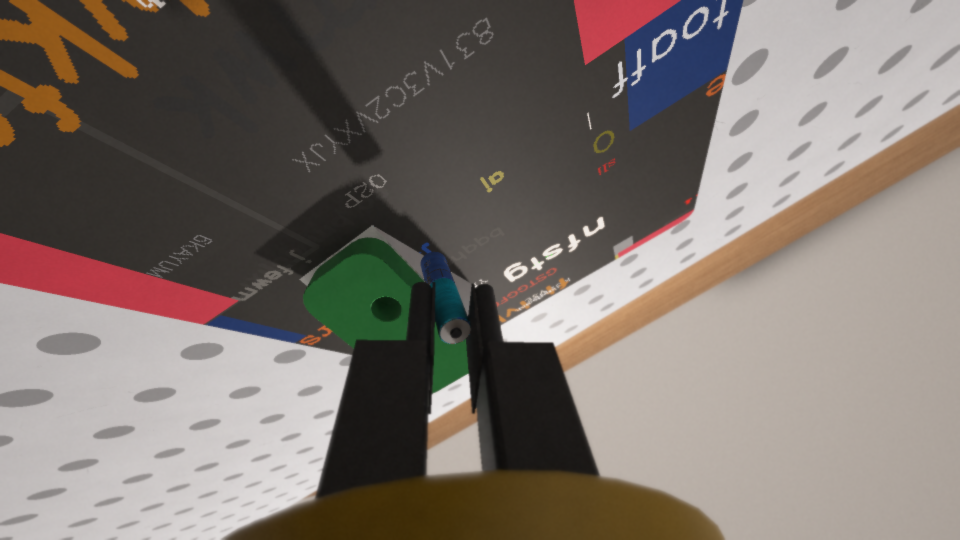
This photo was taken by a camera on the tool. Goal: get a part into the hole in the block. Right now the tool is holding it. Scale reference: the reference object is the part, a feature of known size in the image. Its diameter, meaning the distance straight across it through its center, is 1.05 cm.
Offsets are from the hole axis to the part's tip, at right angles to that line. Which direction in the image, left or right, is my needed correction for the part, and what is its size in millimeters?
Left, 16.8 mm
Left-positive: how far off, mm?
-16.8 mm
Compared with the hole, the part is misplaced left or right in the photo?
Right
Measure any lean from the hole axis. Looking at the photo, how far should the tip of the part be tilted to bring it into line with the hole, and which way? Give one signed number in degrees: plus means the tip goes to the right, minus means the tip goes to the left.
10°
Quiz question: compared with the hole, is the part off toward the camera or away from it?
Toward it
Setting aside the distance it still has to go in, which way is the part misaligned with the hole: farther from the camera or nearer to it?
Nearer
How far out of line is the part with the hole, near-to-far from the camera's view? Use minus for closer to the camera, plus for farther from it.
-26.4 mm
